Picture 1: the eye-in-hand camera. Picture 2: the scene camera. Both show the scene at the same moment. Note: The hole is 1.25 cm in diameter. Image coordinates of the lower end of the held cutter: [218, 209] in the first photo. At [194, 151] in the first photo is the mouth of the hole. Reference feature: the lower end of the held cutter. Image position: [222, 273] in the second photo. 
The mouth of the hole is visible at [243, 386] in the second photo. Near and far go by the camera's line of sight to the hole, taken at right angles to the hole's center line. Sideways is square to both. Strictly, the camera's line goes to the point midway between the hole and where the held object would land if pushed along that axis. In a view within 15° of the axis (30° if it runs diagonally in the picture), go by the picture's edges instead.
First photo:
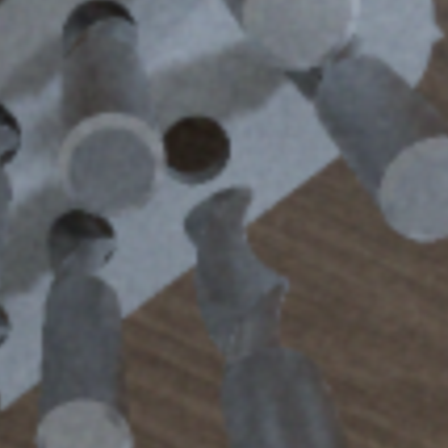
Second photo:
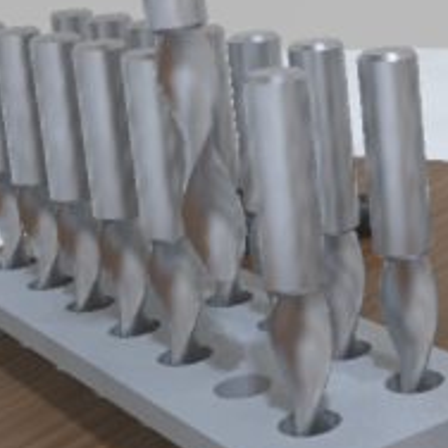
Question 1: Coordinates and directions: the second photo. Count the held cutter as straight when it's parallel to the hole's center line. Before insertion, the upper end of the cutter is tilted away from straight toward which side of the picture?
Left
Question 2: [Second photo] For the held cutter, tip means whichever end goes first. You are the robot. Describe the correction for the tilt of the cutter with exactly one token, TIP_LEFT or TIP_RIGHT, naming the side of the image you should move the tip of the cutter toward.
TIP_LEFT
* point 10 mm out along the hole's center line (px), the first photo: [200, 169]
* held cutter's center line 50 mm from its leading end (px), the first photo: [268, 382]
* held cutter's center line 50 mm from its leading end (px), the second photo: [179, 35]
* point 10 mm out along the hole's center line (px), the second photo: [238, 341]
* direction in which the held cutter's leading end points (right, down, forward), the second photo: [0.13, 0.97, 0.20]
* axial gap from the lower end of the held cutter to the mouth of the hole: 26 mm
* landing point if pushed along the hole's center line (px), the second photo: [235, 389]
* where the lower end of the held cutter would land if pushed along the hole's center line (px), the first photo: [201, 158]
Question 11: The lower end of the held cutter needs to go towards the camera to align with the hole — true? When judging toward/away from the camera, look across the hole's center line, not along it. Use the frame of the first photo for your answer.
yes
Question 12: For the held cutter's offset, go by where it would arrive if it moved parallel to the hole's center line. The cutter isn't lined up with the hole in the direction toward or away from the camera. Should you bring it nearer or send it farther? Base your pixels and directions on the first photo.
Nearer
